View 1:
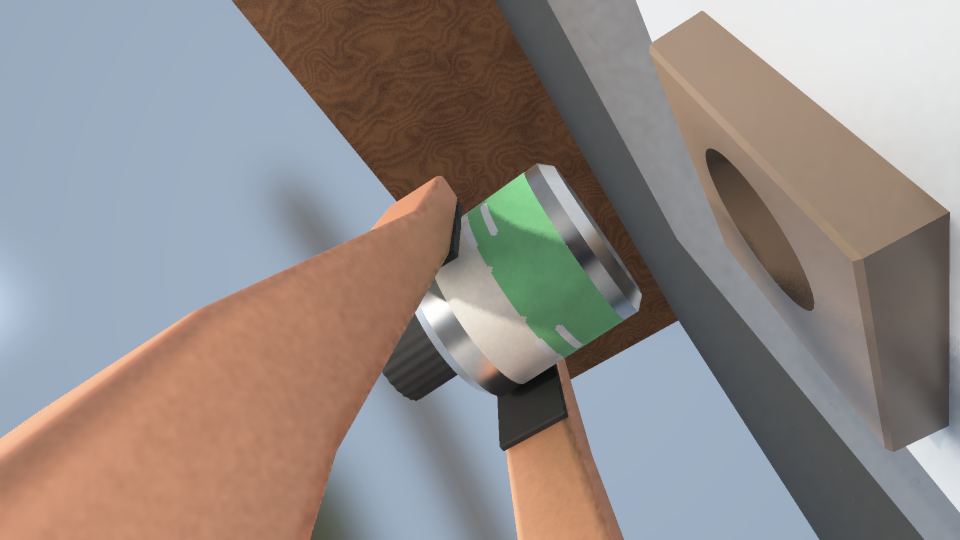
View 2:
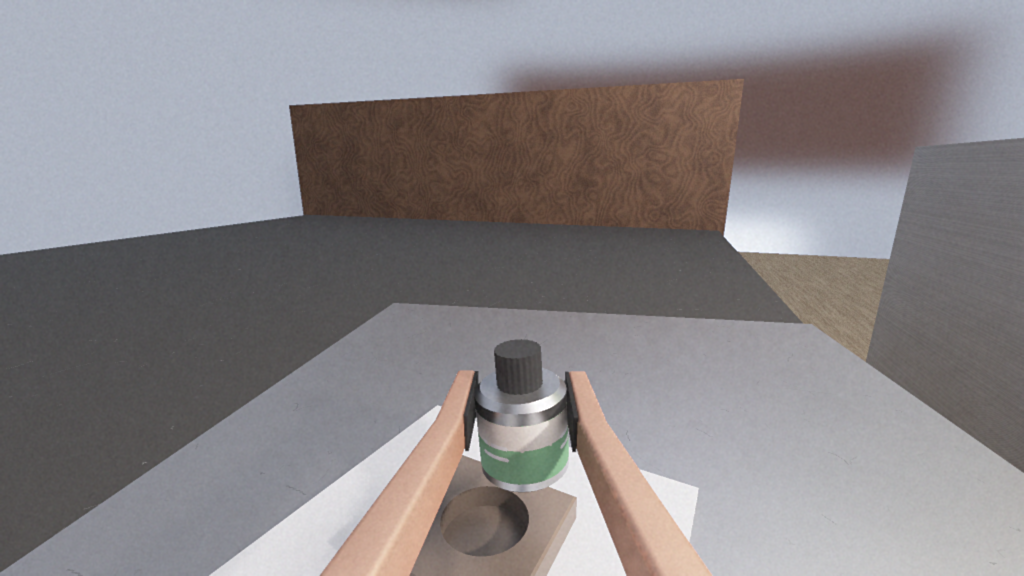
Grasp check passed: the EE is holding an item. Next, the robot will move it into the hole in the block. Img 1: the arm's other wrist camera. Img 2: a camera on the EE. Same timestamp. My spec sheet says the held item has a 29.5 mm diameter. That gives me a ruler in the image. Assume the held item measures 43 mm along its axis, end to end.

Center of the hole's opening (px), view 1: [756, 229]
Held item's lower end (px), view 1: [598, 229]
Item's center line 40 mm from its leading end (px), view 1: [408, 357]
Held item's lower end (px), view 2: [525, 465]
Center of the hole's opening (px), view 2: [484, 517]
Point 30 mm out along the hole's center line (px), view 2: [483, 443]
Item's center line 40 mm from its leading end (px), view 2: [517, 355]
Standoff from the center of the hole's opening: 22.1 mm
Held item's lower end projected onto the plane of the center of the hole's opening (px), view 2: [525, 518]
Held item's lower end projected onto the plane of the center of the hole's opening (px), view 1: [719, 157]
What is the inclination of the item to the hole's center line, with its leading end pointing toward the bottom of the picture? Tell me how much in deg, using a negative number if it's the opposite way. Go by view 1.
-3
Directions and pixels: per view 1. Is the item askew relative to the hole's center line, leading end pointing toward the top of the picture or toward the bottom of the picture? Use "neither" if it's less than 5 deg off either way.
neither
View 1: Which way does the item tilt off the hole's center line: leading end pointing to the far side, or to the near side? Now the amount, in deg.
Near side, 1 deg
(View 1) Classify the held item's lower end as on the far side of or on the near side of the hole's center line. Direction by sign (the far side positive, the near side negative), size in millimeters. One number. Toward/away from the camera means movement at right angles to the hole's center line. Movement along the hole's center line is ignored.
-5.6
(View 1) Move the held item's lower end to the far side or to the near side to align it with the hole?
Far side
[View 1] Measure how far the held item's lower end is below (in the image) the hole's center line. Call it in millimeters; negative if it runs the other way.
-13.0
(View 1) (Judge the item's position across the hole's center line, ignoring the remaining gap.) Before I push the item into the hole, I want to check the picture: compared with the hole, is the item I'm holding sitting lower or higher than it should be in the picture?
higher
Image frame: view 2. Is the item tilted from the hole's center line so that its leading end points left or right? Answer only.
Right
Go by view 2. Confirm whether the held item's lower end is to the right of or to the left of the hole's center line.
Right
